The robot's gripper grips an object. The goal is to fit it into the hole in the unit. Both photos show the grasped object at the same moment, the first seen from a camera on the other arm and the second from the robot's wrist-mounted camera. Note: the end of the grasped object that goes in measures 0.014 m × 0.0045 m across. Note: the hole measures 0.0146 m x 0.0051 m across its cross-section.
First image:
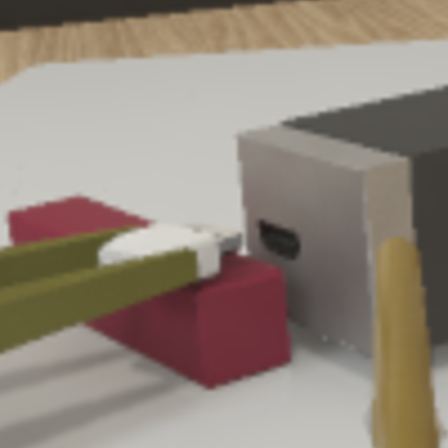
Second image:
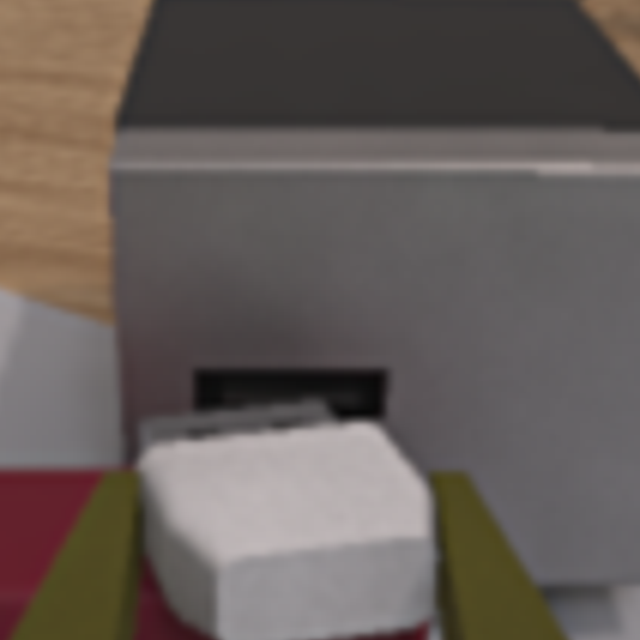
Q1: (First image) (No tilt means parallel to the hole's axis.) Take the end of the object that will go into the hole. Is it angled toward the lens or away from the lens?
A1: Away from the lens
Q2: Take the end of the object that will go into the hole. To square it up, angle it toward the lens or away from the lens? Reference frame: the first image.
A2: Toward the lens
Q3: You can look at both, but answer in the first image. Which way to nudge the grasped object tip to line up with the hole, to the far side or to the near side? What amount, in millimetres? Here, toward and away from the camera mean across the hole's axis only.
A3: 4 mm to the near side
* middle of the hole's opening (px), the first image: (279, 240)
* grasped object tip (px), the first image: (221, 237)
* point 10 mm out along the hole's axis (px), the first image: (237, 251)
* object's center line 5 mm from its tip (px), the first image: (203, 243)
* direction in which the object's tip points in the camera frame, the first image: [0.68, -0.24, 0.70]
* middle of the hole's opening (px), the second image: (290, 404)
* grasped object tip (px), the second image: (231, 436)
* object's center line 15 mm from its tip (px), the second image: (282, 519)
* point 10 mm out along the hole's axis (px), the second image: (292, 457)
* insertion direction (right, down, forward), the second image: [0.00, -0.38, 0.92]
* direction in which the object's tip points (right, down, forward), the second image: [-0.25, -0.34, 0.91]
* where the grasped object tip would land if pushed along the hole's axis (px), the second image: (234, 380)
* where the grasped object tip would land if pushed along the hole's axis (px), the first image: (266, 226)
